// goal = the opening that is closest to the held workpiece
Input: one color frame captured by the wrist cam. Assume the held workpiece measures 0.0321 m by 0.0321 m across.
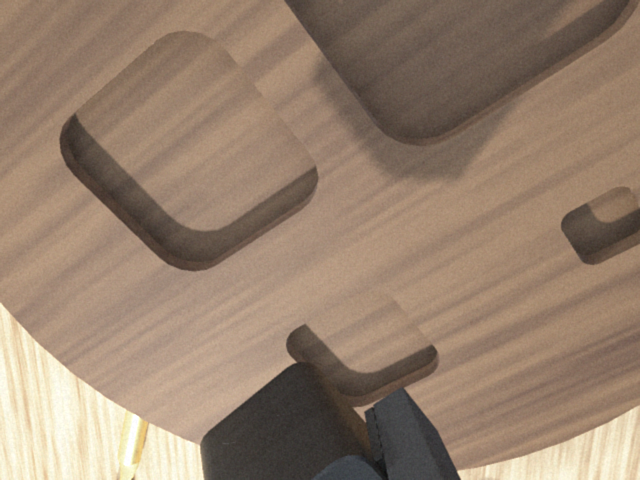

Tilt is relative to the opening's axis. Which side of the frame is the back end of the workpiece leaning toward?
Right
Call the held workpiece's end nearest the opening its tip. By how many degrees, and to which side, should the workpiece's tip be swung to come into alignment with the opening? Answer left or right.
18 degrees, right
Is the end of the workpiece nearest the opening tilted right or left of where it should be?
left
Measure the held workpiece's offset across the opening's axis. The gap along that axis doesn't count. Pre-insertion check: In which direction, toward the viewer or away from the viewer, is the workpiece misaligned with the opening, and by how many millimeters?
Toward the viewer, 13.9 mm
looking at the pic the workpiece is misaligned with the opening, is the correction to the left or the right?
to the right
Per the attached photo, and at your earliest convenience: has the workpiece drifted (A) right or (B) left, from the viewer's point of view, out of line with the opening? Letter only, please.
B
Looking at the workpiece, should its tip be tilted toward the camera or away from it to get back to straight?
toward
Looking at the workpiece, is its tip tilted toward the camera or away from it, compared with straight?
away
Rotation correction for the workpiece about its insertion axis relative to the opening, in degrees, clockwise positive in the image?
-3
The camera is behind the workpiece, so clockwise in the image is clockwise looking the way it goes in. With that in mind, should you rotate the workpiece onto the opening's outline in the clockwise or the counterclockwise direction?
Rotate it in the counterclockwise direction.
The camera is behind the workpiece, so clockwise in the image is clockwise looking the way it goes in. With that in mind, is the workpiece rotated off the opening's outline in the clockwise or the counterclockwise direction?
It's rotated off in the clockwise direction.
